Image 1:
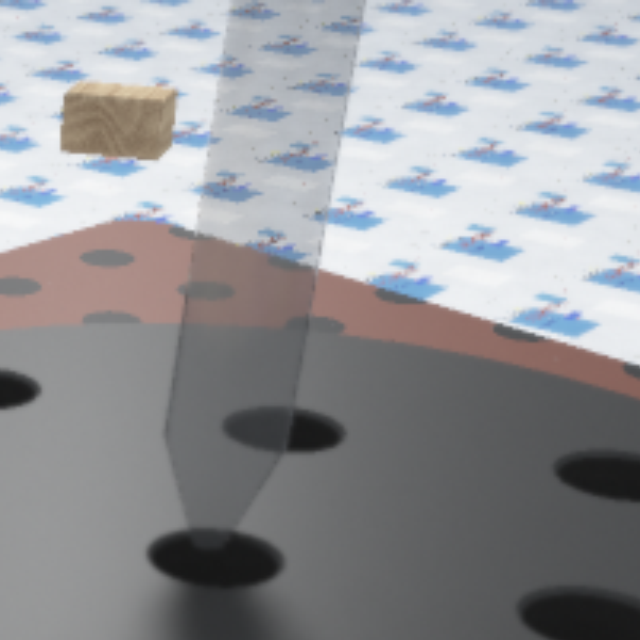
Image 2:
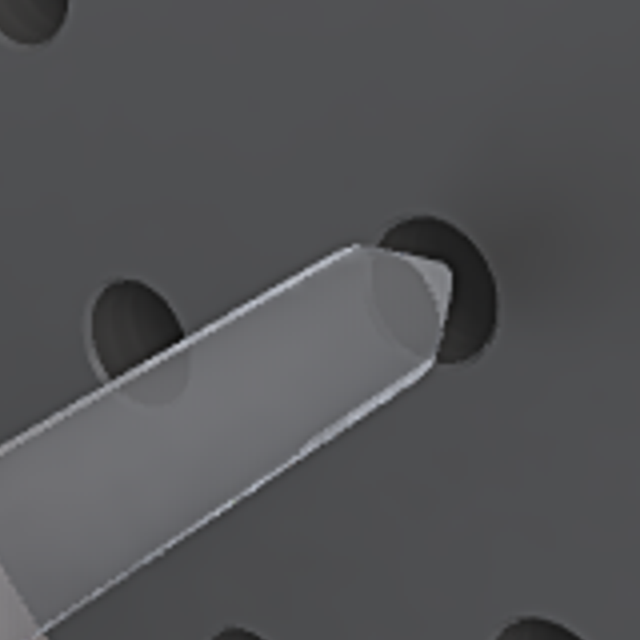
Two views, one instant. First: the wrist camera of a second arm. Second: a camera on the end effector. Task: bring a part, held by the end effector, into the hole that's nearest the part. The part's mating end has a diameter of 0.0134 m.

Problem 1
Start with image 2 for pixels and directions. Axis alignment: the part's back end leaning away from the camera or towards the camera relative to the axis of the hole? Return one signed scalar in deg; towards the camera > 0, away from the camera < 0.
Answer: 10
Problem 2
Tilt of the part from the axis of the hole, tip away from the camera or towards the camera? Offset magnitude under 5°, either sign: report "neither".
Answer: Away
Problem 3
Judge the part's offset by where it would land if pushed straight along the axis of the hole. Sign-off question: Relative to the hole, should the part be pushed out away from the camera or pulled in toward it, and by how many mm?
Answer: Out away from the camera, 2.0 mm
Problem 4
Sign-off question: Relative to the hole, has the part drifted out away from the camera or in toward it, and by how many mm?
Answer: In toward the camera, 2.0 mm
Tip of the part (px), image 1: (207, 545)
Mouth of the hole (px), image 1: (215, 557)
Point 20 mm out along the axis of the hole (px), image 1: (237, 389)
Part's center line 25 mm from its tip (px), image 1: (244, 323)
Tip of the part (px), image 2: (435, 279)
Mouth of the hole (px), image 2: (428, 294)
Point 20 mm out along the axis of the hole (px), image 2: (284, 368)
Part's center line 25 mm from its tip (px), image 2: (295, 366)
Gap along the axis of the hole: 0.5 mm
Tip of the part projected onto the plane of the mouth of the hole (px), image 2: (439, 277)
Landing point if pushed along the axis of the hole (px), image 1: (207, 549)
